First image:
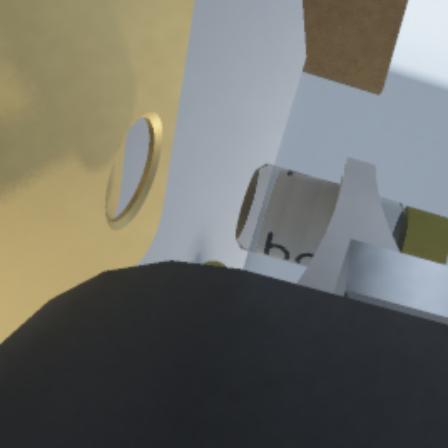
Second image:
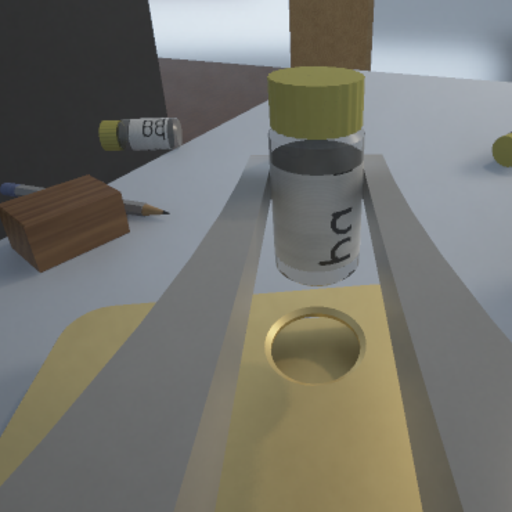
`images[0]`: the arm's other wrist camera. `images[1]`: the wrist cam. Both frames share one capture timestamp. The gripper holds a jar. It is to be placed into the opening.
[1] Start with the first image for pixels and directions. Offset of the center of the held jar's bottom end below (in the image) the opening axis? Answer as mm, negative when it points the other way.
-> +0.4
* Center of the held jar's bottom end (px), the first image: (247, 203)
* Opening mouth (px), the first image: (136, 171)
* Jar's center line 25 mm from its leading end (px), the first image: (335, 228)
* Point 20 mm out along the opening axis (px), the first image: (210, 192)
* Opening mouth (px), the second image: (315, 341)
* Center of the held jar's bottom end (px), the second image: (317, 263)
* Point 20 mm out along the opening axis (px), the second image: (315, 292)
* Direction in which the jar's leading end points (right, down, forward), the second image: [-0.01, 0.90, 0.43]
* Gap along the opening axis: 30.1 mm
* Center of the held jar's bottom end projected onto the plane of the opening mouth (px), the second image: (317, 340)
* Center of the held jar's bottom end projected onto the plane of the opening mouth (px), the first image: (137, 172)

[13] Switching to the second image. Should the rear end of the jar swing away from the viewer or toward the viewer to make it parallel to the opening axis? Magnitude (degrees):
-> 0°
